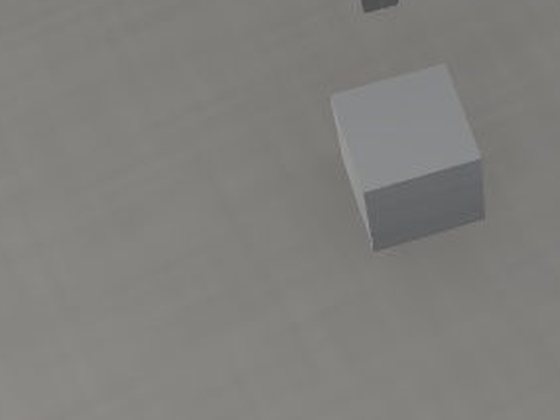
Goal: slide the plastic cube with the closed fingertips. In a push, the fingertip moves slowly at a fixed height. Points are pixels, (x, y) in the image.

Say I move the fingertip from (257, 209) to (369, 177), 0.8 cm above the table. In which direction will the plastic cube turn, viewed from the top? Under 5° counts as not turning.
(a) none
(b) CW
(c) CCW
a

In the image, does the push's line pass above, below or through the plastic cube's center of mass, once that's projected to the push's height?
Through it

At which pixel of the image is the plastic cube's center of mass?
(409, 158)

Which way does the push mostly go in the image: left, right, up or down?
right
